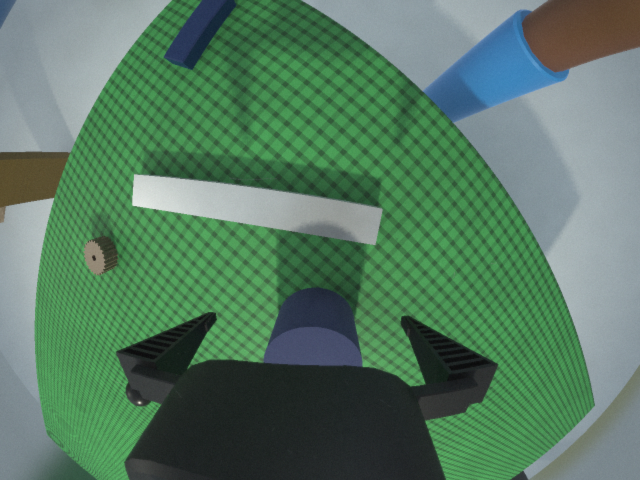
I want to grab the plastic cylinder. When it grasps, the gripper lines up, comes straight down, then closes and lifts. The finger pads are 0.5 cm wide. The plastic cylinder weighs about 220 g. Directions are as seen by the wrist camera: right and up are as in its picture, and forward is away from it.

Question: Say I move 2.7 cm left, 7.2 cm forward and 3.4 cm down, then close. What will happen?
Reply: A finger hits the plastic cylinder on the way in.

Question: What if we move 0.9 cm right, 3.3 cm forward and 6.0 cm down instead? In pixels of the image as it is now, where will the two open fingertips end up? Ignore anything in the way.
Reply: [252, 379] and [393, 380]

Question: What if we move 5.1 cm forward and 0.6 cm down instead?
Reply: [241, 305] and [380, 307]

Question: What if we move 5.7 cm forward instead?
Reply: [243, 296] and [378, 298]

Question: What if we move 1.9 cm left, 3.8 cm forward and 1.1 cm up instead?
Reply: [211, 285] and [359, 289]
